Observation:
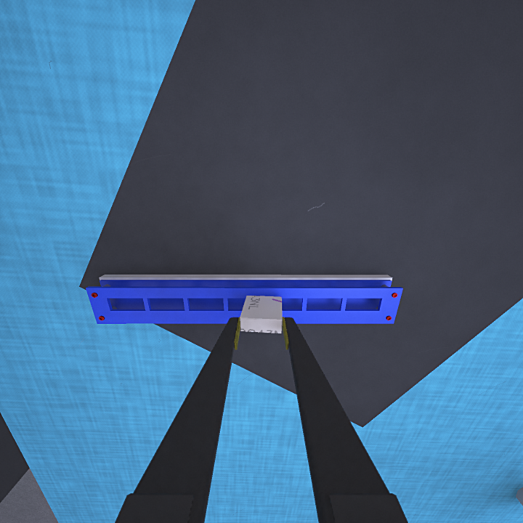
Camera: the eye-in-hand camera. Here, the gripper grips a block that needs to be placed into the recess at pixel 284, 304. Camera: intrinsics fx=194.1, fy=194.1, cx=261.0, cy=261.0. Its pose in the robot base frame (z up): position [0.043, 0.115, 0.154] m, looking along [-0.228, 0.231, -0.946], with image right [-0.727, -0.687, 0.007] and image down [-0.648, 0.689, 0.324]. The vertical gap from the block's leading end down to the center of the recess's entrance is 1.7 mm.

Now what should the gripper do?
Tilt the block's tail end 5 degrees right, pivoting on its leading end. Shift the block 15.3 mm right and 5.8 mm away from the camera. Then guide it straight in.

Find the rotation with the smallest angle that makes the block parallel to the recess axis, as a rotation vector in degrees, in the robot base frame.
[4, -4, 0]

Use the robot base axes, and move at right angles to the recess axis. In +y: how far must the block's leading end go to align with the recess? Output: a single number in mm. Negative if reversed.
-8.4

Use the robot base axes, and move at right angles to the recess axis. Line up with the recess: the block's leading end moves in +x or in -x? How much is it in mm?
-x, 14.1 mm

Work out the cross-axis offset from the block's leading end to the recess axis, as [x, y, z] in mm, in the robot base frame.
[-14.1, -8.4, 0.0]

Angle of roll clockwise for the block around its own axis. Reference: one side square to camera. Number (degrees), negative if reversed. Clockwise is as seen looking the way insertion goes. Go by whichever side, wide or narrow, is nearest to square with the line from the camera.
-6

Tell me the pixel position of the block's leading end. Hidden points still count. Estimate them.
(264, 301)

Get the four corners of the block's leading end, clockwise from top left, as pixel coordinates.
(247, 295), (280, 297), (280, 307), (247, 306)

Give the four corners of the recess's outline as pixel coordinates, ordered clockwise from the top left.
(267, 298), (303, 298), (302, 311), (267, 311)

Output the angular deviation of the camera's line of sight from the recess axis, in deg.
32 degrees

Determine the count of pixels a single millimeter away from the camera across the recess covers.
1.1

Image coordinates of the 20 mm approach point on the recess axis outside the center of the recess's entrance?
(288, 320)

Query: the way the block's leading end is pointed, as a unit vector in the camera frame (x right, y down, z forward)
[0.08, -0.33, 0.94]

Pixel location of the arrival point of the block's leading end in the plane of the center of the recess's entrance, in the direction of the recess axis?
(264, 300)

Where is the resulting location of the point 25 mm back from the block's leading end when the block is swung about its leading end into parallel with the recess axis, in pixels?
(264, 322)

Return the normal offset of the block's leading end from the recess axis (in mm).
16.4 mm
